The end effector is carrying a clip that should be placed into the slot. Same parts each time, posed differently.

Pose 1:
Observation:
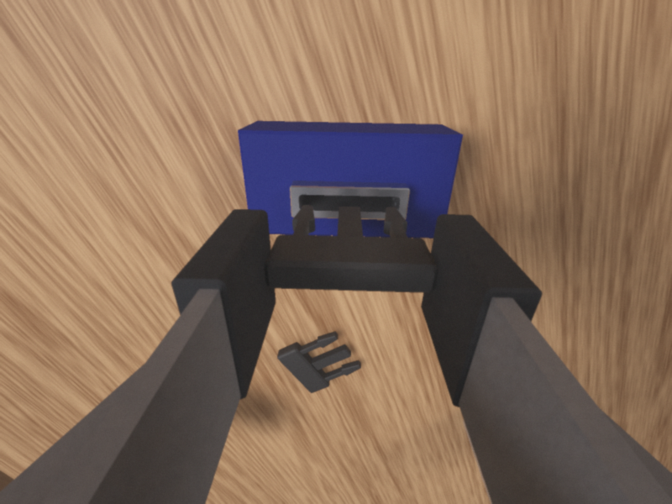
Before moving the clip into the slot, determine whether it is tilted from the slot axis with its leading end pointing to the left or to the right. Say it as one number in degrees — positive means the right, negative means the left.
0
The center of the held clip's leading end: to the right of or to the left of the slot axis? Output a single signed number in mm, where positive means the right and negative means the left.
0.0
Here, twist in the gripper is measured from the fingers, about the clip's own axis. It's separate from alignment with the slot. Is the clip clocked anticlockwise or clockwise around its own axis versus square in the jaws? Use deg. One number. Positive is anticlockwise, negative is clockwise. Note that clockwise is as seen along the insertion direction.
0
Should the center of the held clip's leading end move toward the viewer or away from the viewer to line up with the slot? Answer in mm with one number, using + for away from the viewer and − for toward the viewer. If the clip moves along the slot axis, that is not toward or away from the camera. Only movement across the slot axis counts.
0.0
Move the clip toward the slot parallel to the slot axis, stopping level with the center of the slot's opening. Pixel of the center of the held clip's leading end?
x=349, y=203

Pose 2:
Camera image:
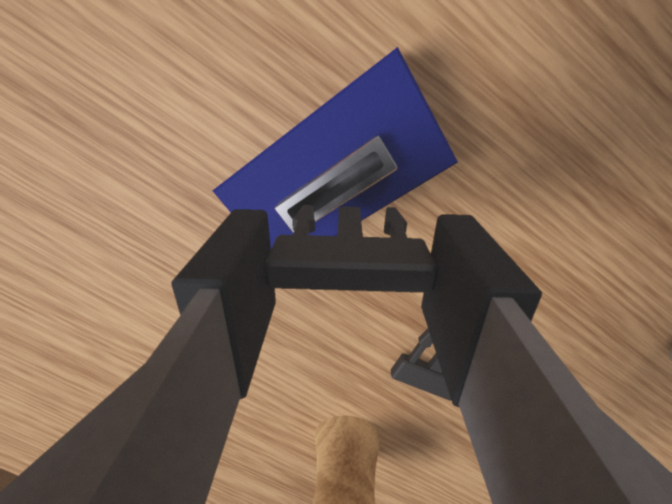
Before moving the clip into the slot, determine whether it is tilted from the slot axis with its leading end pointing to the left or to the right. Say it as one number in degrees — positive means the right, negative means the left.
-4
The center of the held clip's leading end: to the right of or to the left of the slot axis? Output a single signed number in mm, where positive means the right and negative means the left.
6.7
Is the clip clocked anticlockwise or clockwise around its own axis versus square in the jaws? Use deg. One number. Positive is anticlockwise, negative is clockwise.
0
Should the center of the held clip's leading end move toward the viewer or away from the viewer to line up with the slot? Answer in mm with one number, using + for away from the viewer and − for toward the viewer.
-5.6
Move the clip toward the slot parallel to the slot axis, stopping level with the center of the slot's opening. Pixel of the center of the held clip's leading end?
x=349, y=211

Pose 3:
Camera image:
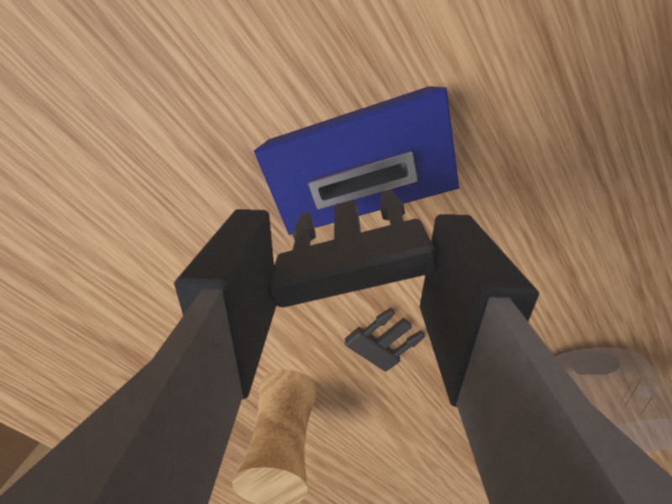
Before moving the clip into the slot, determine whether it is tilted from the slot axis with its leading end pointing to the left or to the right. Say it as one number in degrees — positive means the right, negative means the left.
-1
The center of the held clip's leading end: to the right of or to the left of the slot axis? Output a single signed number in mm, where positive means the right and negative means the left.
-6.1
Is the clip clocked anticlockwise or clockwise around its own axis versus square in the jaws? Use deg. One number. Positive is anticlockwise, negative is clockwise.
17
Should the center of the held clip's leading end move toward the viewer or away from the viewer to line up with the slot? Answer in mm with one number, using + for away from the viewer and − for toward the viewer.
-0.8
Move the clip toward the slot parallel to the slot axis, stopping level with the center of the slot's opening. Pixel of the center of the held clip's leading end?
x=346, y=185

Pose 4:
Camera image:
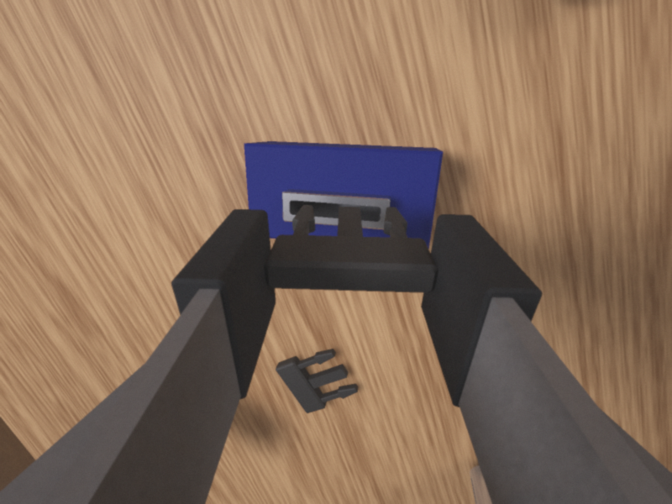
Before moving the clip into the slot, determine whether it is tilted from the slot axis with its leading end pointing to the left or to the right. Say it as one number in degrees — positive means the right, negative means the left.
-9
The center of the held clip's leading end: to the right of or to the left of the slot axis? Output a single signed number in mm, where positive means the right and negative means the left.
8.0
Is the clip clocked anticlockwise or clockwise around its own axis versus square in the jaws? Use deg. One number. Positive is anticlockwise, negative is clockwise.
0
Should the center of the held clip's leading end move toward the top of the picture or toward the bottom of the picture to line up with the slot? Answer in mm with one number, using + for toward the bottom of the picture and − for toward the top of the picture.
3.2
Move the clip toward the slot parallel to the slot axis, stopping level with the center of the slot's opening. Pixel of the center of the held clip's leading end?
x=355, y=202

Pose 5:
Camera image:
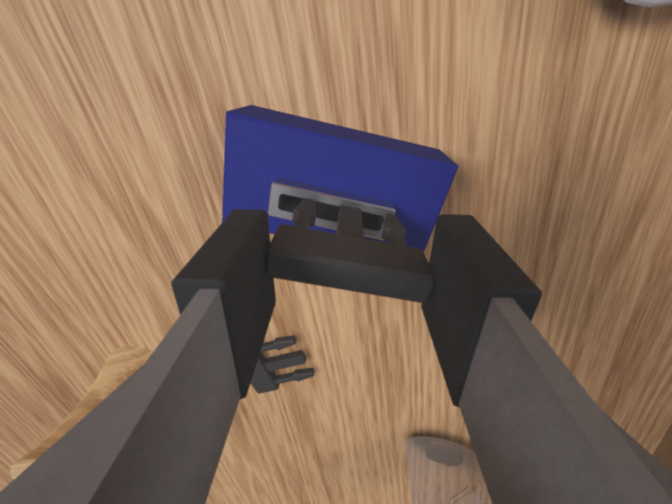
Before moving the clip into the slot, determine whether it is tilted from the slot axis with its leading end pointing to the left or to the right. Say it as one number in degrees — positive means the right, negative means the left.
-1
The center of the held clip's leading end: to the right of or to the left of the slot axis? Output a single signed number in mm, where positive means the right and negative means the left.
5.8
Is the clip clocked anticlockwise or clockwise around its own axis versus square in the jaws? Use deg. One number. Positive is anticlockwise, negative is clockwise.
-10
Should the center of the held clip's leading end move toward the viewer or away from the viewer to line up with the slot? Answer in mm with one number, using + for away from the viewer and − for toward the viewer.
1.2
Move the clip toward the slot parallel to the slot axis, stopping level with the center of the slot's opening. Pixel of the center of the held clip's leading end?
x=349, y=211

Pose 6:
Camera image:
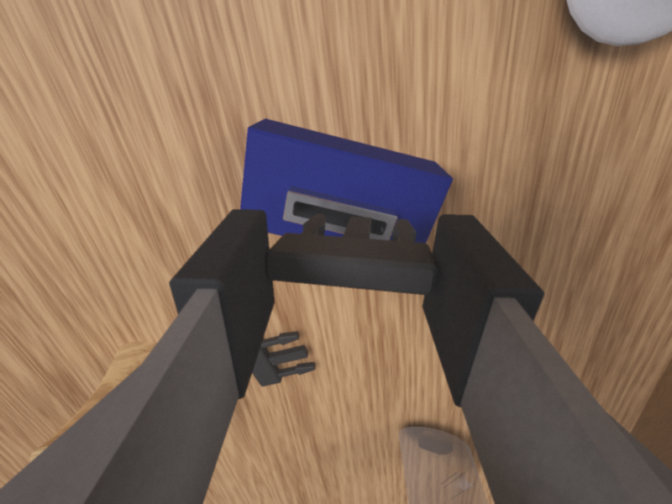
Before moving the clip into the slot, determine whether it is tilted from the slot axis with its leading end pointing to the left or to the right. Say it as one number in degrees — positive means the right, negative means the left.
7
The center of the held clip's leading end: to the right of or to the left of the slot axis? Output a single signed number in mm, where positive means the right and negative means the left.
7.1
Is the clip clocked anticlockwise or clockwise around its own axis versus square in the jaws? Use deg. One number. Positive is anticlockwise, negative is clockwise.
0
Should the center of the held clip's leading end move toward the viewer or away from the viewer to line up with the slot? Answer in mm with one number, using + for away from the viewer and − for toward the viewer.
3.2
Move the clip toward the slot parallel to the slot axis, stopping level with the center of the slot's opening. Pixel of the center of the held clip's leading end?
x=359, y=209

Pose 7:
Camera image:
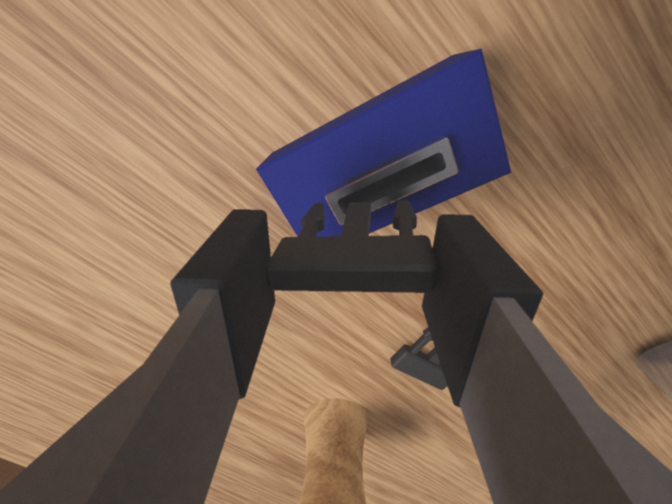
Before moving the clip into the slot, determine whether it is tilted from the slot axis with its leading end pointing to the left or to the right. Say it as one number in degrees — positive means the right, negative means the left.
7
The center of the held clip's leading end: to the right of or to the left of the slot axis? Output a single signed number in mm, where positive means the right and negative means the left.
-10.5
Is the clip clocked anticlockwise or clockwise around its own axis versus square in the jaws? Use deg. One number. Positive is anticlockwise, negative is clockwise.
6
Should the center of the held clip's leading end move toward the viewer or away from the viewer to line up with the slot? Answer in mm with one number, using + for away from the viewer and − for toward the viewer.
-4.2
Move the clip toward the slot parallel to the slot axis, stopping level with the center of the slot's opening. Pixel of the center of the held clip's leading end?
x=360, y=205

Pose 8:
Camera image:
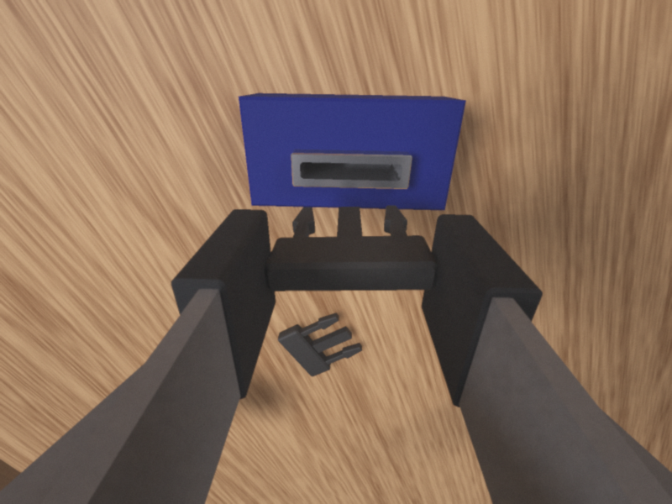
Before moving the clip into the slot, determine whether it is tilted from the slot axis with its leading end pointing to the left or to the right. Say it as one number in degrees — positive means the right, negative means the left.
0
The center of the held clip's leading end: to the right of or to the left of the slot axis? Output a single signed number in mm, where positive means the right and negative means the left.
-0.9
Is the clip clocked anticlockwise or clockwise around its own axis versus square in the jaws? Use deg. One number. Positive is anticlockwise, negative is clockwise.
3
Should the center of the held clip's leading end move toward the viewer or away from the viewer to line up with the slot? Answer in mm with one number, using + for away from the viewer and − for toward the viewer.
-9.8
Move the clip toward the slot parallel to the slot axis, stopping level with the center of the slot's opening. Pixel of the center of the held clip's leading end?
x=348, y=199
